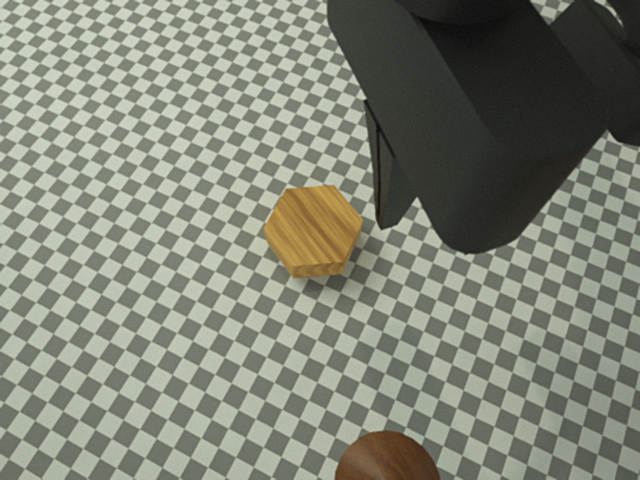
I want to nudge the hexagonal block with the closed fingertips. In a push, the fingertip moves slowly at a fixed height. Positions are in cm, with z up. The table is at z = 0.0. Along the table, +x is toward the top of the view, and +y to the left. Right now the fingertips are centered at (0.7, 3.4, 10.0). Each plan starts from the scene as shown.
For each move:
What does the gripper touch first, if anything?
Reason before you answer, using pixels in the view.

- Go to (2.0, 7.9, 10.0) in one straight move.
Path of the gripper's tip: (386, 223) to (311, 204)
Height above the table: 10.0 cm to 10.0 cm
Nothing is in the way.
Answer: Nothing

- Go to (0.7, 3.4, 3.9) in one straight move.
Path of the gripper's tip: (386, 223) to (376, 261)
Height above the table: 10.0 cm to 3.9 cm
Nothing is in the way.
Answer: Nothing
